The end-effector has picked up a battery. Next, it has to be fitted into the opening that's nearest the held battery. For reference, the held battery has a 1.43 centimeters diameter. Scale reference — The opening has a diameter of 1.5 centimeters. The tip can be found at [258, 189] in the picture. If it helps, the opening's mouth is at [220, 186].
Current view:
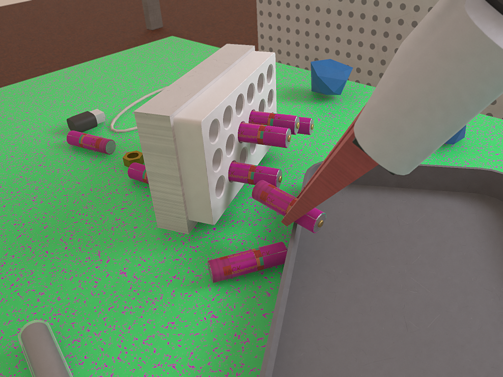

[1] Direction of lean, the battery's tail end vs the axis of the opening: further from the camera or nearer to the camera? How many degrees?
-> nearer, 12.7°
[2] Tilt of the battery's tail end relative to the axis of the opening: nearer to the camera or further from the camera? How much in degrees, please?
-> nearer, 12.7°
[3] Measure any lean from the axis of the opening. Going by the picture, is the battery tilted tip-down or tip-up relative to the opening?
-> tip-up
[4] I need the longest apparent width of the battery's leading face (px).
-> 21 px
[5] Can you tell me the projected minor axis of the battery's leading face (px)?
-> 10 px
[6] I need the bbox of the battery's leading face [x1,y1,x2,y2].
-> [251, 179, 265, 198]
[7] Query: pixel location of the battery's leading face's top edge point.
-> [262, 179]
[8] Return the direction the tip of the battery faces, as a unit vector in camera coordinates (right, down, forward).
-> [-0.75, -0.42, 0.51]
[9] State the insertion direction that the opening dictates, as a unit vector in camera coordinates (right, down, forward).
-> [-0.93, -0.16, 0.33]
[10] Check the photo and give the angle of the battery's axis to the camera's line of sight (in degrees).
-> 60.2°
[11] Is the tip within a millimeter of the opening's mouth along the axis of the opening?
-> no
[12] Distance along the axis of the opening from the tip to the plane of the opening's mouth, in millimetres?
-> 28.2 mm
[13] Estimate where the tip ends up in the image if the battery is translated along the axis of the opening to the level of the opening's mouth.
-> [220, 182]
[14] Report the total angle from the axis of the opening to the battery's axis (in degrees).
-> 20.7°
